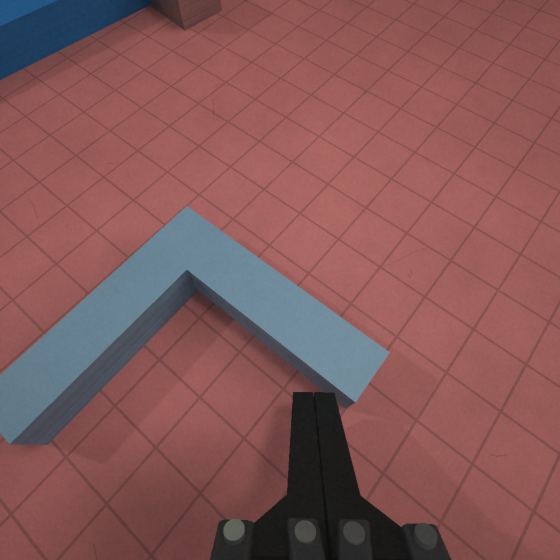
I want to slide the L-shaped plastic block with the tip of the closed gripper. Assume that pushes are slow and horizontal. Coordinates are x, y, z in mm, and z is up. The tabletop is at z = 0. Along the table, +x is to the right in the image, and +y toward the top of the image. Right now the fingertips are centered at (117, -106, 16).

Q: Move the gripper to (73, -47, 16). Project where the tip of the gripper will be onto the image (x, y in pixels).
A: (199, 262)

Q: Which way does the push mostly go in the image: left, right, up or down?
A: up

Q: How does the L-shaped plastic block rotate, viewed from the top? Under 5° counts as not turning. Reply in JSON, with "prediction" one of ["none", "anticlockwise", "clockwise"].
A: {"prediction": "anticlockwise"}
